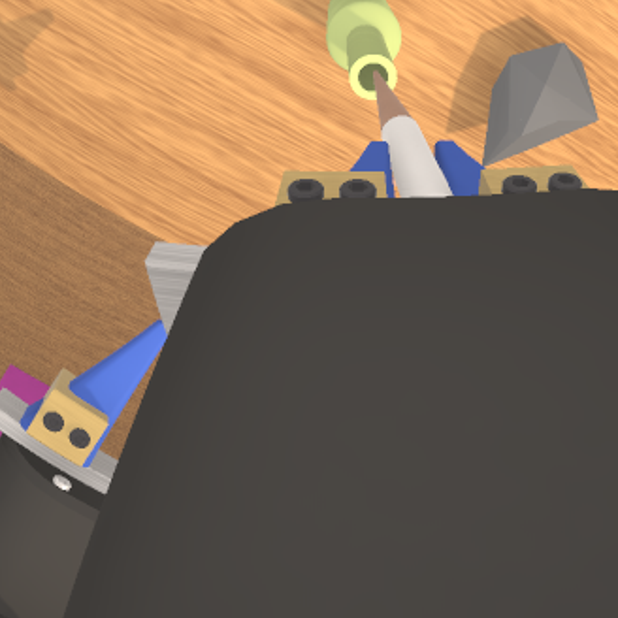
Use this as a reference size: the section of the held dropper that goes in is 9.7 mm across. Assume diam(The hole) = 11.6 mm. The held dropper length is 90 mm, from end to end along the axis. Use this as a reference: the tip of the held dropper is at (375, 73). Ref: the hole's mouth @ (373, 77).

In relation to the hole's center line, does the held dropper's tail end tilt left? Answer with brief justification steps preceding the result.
Tip at (375, 73)
50 mm back along its center line: (399, 132)
If it were straight, that would be at (390, 132)
The difference has a component of 9.1 px right
At about 3.83 px/mm, that's 9.1 / 3.83 = 2.4 mm
Its tail end leans asin(2.4 / 50) = 3° that way, so its tip points left
Final answer: no

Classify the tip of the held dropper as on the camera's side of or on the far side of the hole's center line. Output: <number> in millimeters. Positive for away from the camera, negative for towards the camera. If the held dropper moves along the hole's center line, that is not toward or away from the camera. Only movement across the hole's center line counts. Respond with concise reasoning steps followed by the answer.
Tip at (375, 73), hole at (373, 77)
Gap along the axis ≈ 11.8 mm
Pushed straight in, it lands at (373, 63)
Its miss has a component of 13.4 px towards the camera
Scale that way ≈ 2.51 px/mm
Offset = 13.4 / 2.51 = 5.3 mm
Final answer: -5.3
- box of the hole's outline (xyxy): [358, 62, 388, 91]
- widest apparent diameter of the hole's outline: 30 px
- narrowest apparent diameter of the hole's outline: 29 px
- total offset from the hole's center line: 5.5 mm
